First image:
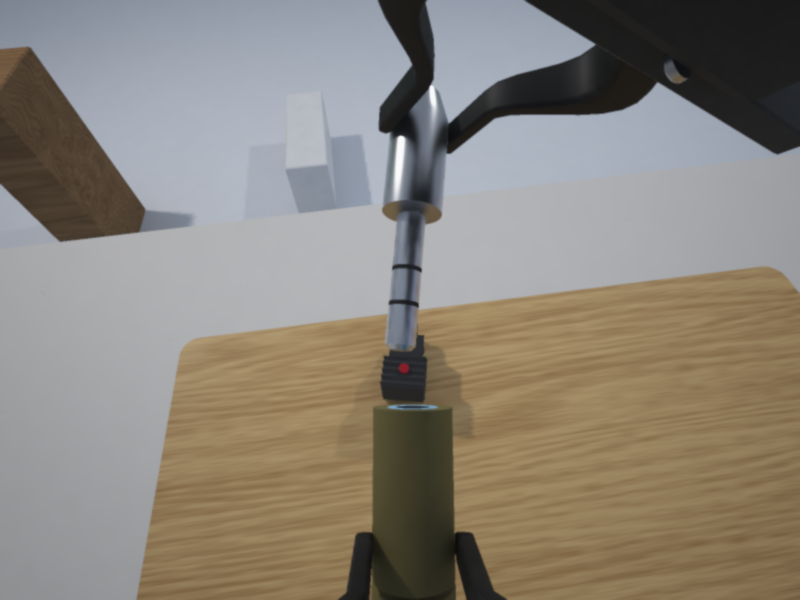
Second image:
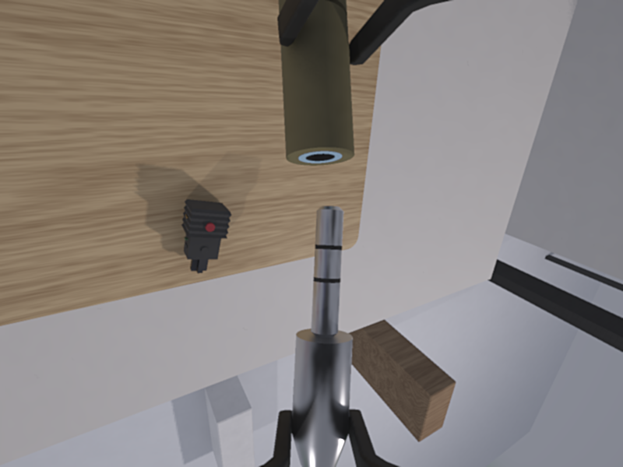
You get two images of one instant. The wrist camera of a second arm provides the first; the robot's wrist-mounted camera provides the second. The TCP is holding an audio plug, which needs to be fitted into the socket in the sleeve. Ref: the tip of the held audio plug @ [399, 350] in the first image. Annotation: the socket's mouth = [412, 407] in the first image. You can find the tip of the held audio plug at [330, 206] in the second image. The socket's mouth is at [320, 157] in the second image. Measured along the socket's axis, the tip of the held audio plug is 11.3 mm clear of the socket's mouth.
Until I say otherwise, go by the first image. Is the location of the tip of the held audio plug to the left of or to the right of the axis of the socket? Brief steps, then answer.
Leading end at [399, 350], socket at [412, 407]
Gap along the axis ≈ 11.3 mm
Pushed straight in, it lands at [399, 406]
Its miss has a component of 13.0 px to the left
Scale that way ≈ 5.0 px/mm
Offset = 13.0 / 5.0 = 2.6 mm
So: Left
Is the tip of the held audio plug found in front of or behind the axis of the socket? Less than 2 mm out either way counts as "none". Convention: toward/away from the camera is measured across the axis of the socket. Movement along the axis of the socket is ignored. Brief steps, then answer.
The first image: leading end at [399, 350], socket at [412, 407]
The second image: leading end at [330, 206], socket at [320, 157]
Let g be the gap along the axis, d the offset away from the first image's camera, and s the offset to the right in the first image
s ≈ -2.6 mm
In the first image it looks 11.3 mm out along the axis: 1.0 g + 0.08 d = 11.3
In the second image it looks 1.8 mm across the axis (right is positive): -0.54 d - 0.84 s = 1.8
Solving: g = 11.2 mm, d = 0.7 mm
So: none
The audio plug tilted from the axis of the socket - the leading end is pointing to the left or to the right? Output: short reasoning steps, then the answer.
Leading end at [399, 350]
50 mm back along its center line: [419, 131]
If it were straight, that would be at [399, 124]
The difference has a component of 19.8 px to the right
At about 4.44 px/mm, that's 19.8 / 4.44 = 4.5 mm
Its tail end leans asin(4.5 / 50) = 5° that way, so its leading end points to the left
So: Left
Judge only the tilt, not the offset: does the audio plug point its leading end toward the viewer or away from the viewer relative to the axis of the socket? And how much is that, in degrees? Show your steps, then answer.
If it were straight, the audio plug would be seen about 93° from end-on
It's seen about 95° from end-on
Its tail end leans 95 - 93 = 2° away from the viewer, so its leading end points toward the viewer
So: Toward, 2 deg
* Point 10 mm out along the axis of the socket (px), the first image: [412, 356]
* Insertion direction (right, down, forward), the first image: [0.00, 0.99, -0.15]
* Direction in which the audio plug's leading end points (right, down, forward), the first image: [-0.09, 0.98, -0.19]
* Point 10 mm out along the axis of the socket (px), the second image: [322, 200]
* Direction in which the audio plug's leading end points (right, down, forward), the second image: [0.05, -1.00, 0.03]
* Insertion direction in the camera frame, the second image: [-0.05, -1.00, 0.02]
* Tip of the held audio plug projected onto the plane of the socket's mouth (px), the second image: [327, 159]
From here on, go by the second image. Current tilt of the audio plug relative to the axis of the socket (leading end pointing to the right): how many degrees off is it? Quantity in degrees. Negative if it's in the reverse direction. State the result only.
6
